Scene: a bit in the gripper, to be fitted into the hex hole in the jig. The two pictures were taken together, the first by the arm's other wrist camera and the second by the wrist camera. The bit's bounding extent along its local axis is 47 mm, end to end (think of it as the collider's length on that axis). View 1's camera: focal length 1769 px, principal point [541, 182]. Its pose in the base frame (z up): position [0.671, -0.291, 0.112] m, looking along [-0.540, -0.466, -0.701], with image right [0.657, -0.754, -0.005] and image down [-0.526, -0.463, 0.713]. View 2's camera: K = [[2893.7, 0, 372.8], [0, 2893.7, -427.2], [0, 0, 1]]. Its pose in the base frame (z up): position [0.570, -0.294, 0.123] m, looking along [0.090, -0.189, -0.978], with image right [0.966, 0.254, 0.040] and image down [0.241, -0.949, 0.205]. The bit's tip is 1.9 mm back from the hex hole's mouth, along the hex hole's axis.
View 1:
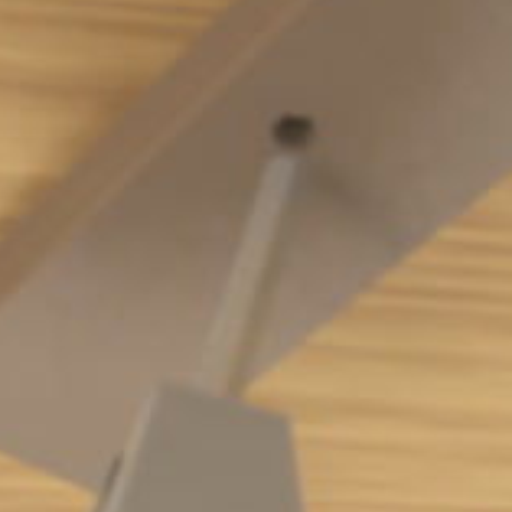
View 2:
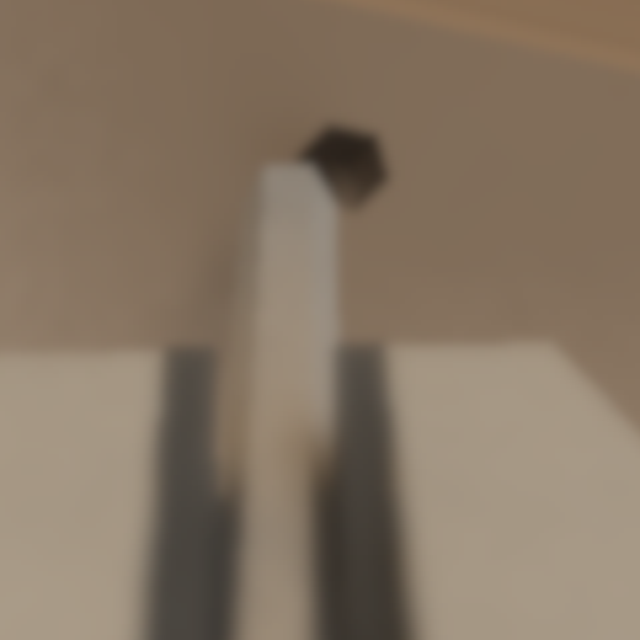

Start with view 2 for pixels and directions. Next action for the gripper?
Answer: Swing the bit's tail end 7 degrees away from the viewer, pivoting on its tip. Turn it 15 degrees clockwise, as seen from its tail end. Move the bit 2.2 mm to the right and 0.5 mm toward the viewer. Then guide it straight in.

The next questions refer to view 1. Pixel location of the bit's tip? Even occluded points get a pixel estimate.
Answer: [289, 170]

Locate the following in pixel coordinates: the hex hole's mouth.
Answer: [295, 132]

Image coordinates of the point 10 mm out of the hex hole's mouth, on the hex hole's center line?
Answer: [281, 225]

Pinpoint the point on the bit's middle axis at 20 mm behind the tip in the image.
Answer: [228, 363]

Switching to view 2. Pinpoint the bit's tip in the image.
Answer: [288, 202]

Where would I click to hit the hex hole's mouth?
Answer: [342, 168]

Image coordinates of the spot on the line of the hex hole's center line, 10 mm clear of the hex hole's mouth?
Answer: [350, 276]

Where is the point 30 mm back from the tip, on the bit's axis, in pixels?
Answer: [280, 511]

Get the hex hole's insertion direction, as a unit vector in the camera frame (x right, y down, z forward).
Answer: [-0.04, -0.21, 0.98]

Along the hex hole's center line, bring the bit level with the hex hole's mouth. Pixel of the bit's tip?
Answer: [288, 182]

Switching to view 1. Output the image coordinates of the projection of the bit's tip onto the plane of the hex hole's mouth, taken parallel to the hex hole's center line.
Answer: [292, 153]
